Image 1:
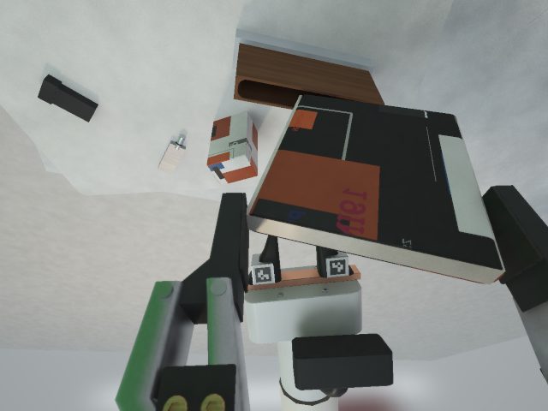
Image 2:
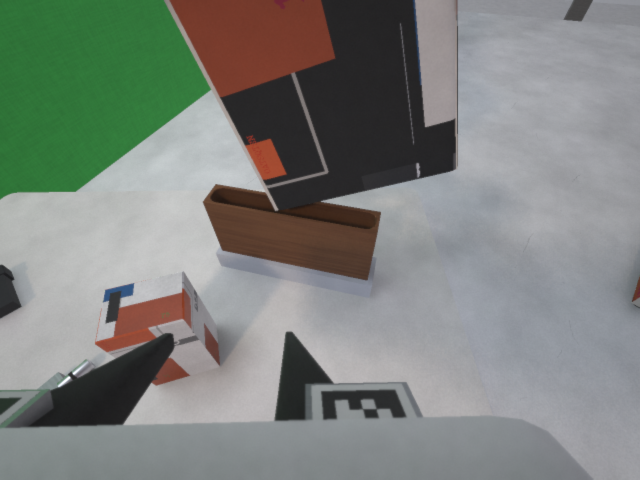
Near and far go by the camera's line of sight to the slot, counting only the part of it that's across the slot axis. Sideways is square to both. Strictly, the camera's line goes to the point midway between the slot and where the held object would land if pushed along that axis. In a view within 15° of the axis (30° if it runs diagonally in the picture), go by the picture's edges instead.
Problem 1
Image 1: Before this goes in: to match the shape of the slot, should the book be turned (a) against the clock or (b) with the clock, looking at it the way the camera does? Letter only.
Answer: b
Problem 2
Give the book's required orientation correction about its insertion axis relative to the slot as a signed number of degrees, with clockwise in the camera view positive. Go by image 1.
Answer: 13°
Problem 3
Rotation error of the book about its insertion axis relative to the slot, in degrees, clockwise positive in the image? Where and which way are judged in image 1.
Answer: -13
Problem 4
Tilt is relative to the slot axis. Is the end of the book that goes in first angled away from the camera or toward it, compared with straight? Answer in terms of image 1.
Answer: away
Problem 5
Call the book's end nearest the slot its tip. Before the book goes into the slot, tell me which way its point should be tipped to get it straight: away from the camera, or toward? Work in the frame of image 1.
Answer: Toward
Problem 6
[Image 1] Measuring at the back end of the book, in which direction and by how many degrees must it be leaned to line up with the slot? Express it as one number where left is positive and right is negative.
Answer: -14°
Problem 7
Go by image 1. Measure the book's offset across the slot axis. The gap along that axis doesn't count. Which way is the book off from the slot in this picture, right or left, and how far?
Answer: Right, 32 mm
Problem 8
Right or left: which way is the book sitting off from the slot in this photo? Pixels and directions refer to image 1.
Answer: right
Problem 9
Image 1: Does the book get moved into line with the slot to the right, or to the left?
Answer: left
